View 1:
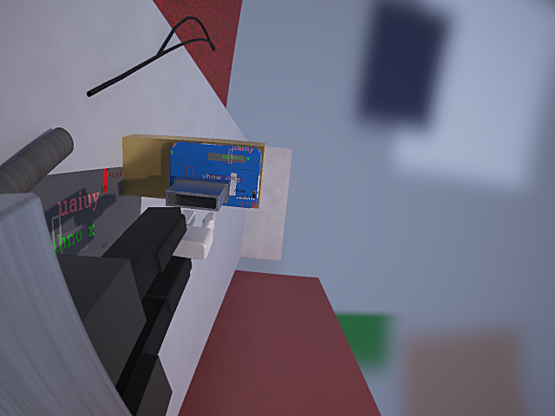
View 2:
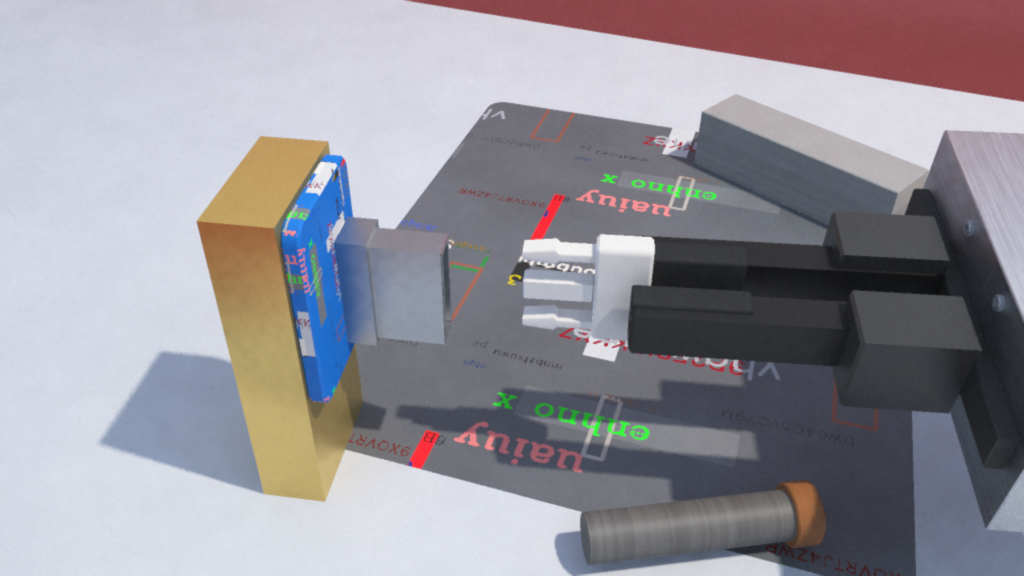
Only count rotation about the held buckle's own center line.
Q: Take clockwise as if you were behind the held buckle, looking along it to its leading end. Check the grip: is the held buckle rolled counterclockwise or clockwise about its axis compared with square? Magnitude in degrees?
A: clockwise, 7°
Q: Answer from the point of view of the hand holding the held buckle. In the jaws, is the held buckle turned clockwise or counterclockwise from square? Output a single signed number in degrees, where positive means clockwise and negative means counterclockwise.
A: 7
